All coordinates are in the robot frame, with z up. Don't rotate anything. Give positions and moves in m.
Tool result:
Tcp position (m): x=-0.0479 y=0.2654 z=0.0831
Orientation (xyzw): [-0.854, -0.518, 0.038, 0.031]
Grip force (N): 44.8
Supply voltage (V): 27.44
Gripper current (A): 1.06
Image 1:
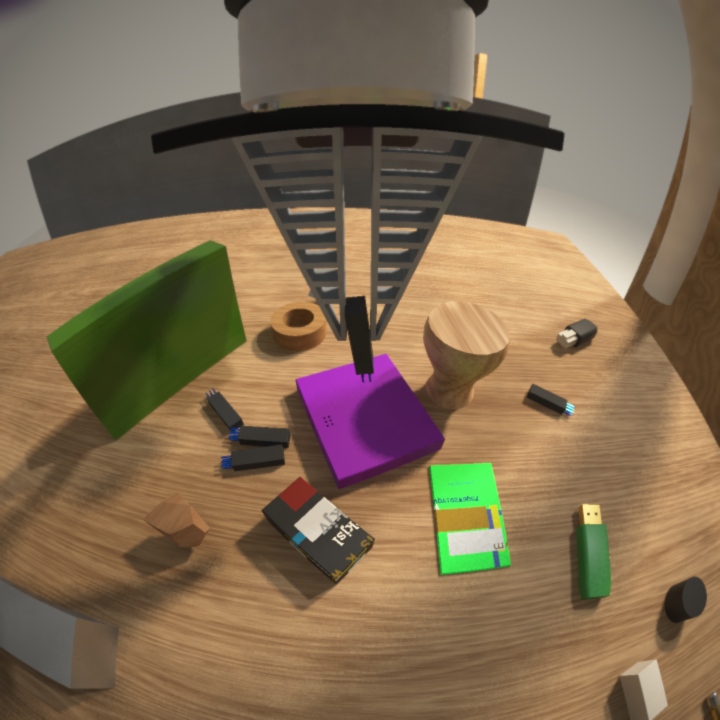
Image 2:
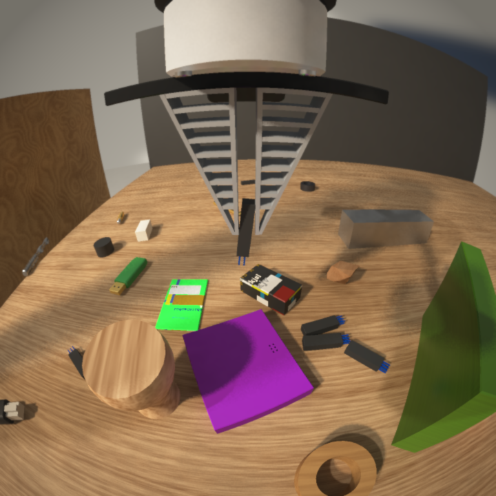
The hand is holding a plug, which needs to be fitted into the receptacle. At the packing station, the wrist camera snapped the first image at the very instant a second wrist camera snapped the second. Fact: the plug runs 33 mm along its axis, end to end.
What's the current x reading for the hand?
-0.0479
